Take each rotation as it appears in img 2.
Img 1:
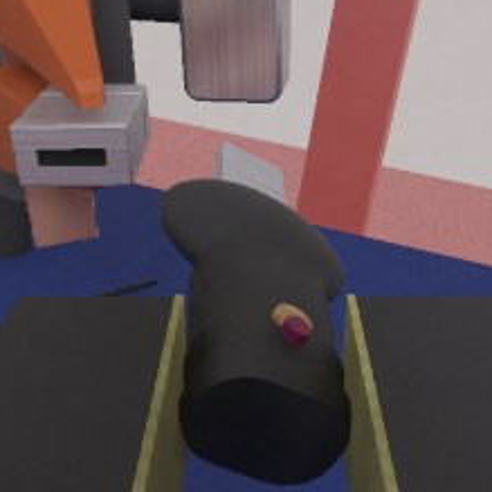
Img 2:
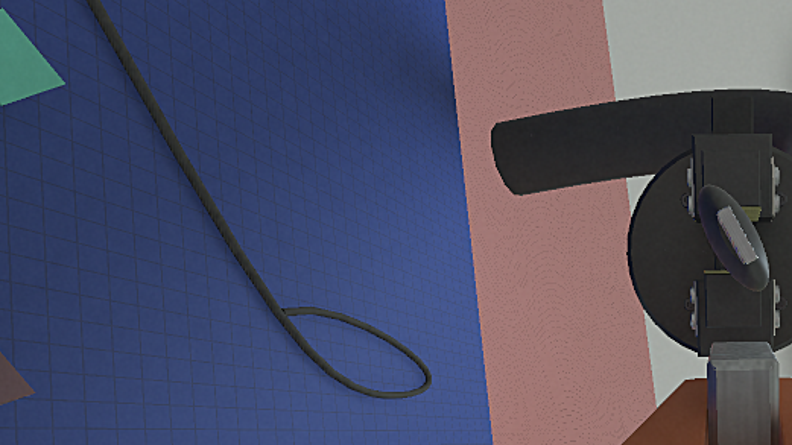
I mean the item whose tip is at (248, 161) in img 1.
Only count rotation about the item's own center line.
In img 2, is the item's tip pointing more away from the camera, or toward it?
toward

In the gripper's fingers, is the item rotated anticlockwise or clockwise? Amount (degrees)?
anticlockwise, 29.1°

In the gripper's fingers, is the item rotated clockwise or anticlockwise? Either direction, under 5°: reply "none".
anticlockwise
